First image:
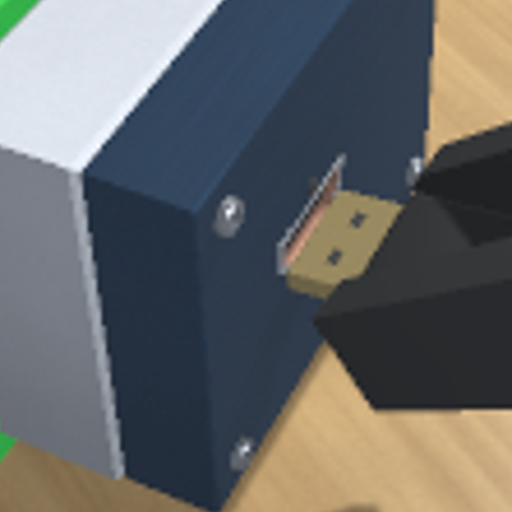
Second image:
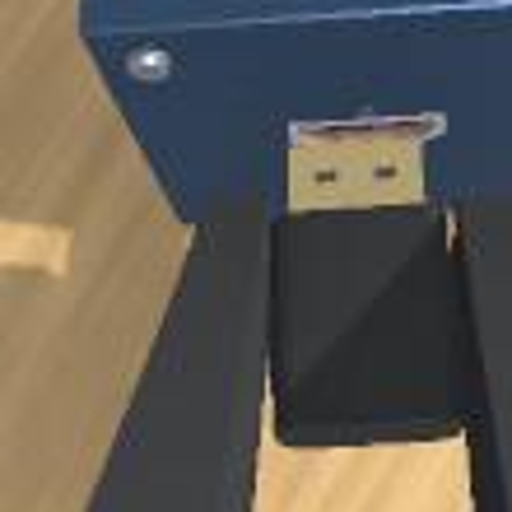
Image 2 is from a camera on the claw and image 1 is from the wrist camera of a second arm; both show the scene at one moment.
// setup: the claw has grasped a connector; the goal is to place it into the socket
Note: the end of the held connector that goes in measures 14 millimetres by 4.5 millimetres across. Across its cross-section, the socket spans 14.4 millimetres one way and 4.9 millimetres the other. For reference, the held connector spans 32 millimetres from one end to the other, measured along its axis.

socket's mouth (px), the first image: (311, 220)
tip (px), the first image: (314, 243)
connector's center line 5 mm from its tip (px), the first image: (354, 253)
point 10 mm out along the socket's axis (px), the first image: (391, 247)
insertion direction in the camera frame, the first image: [-0.90, -0.30, 0.31]
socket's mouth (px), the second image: (367, 133)
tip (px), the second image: (355, 150)
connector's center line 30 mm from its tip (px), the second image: (368, 418)
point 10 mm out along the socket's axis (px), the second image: (373, 220)
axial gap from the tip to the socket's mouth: 1.1 mm
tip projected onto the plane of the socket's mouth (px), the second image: (354, 141)
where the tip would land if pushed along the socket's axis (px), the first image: (306, 240)
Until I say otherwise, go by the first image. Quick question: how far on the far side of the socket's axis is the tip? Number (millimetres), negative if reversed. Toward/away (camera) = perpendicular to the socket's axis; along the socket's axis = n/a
+0.4
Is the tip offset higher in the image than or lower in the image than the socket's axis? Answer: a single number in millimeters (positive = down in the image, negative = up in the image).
+2.4
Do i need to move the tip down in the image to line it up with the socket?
no
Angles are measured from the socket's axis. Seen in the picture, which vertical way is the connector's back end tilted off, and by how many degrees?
Up, 4°
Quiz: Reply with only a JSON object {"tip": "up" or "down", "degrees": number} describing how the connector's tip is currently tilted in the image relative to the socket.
{"tip": "down", "degrees": 4}
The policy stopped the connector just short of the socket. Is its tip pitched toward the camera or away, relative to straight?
Its tip is pitched away from the camera.
